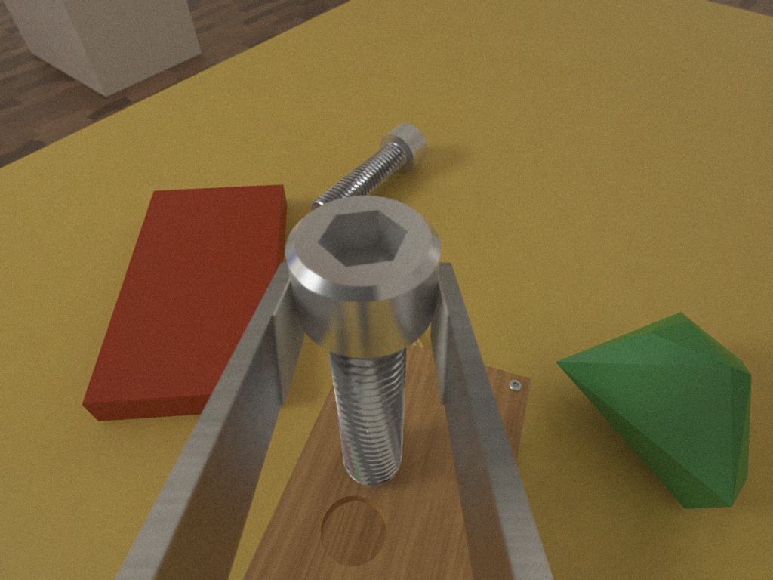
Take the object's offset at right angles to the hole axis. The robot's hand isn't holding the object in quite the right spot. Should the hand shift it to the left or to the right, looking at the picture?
It should shift it to the left.

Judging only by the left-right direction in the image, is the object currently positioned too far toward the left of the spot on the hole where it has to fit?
No

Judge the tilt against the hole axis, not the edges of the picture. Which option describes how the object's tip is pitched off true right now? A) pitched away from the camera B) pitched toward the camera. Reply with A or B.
B

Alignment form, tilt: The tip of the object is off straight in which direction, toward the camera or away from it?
The tip is off straight by 3° toward the camera.

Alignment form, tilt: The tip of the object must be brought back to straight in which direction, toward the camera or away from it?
The tip must be brought back 3° away from the camera.

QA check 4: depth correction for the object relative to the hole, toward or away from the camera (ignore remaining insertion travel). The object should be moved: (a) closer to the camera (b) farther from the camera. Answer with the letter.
a

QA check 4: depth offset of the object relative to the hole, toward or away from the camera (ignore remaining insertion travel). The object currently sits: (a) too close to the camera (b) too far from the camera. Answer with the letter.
b

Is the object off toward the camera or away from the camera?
away from the camera
